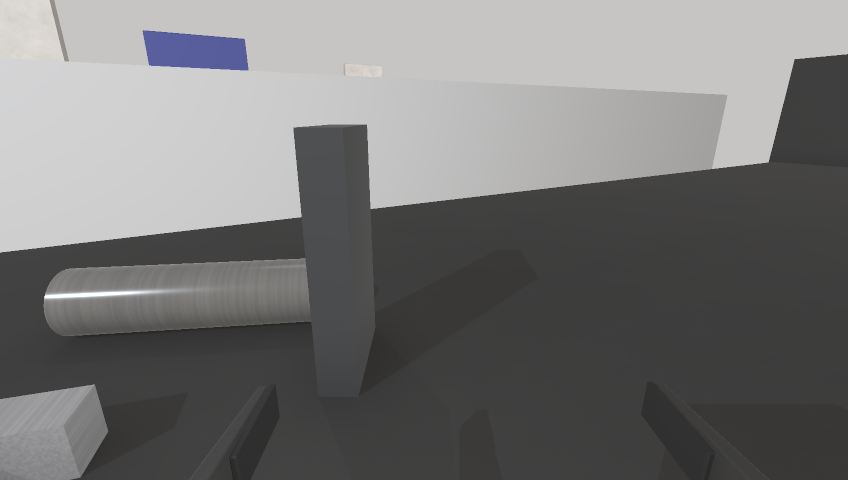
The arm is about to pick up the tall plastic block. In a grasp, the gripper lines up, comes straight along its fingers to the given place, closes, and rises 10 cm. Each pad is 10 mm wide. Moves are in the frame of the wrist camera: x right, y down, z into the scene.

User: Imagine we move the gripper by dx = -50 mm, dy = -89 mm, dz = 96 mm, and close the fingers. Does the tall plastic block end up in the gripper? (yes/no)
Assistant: yes

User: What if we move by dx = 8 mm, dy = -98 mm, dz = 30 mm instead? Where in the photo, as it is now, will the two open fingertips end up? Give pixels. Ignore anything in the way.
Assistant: (338, 54) and (617, 55)

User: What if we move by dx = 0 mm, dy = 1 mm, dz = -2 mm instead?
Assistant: (274, 408) and (648, 405)
